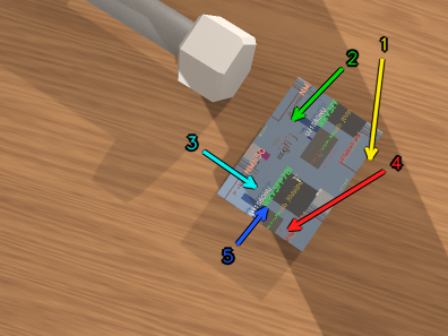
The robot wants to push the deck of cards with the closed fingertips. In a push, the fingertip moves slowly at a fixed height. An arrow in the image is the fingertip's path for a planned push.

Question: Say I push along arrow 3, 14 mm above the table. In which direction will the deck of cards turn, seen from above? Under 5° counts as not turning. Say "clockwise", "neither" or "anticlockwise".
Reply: anticlockwise
